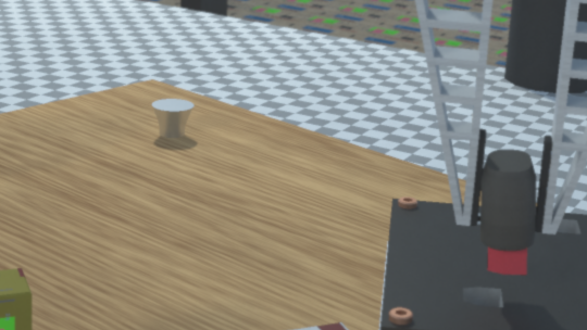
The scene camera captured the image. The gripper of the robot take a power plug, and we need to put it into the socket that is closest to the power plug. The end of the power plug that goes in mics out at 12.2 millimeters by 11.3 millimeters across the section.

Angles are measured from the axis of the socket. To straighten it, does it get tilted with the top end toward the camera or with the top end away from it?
Top away

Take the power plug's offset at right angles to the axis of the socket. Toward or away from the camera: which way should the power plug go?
Toward the camera

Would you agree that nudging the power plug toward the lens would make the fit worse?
No

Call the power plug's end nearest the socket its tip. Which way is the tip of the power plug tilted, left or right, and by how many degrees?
Right, 4 degrees

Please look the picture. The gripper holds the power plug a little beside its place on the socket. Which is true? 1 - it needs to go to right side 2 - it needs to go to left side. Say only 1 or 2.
2

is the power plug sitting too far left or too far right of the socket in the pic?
too far right

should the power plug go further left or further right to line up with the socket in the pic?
further left
